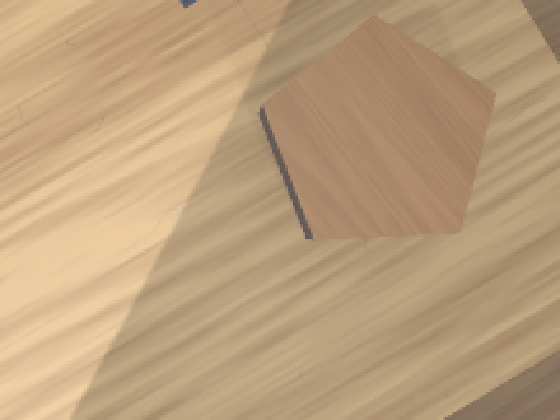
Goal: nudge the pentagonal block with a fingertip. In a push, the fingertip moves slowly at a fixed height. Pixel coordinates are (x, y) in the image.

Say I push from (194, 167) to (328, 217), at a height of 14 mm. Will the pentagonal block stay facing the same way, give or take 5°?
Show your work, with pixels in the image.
In the image, it goes mostly right.
The center of mass is at (374, 140).
The push's line passes below the center of mass.
Pushing right, below the center of mass, turns it counterclockwise.
Answer: No.
